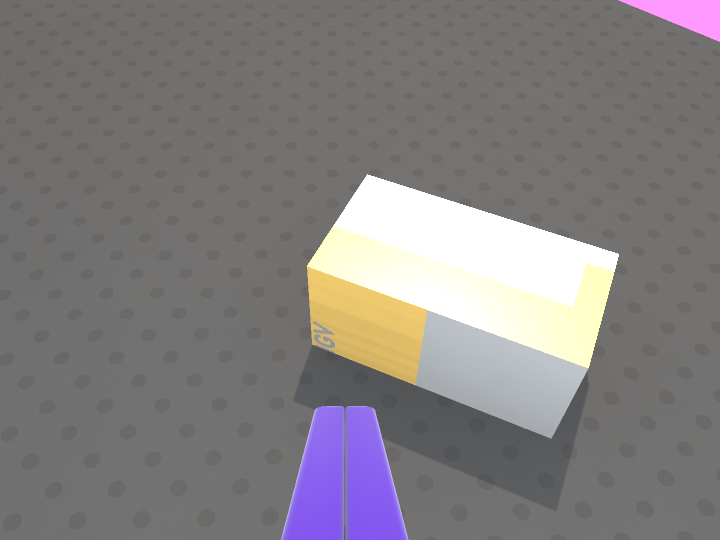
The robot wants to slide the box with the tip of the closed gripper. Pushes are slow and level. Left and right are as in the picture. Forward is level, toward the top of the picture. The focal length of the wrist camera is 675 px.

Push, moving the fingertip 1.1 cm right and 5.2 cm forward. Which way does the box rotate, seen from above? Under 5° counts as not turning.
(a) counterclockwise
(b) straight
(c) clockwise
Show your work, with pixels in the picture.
The push goes from [344, 415] to [394, 223].
In the picture, it goes mostly up.
The center of mass is at [456, 302]. Projected to the push's height, it's at [461, 278].
The push's line passes left of the center of mass.
Pushing up, left of the center of mass, turns it clockwise.
Answer: c
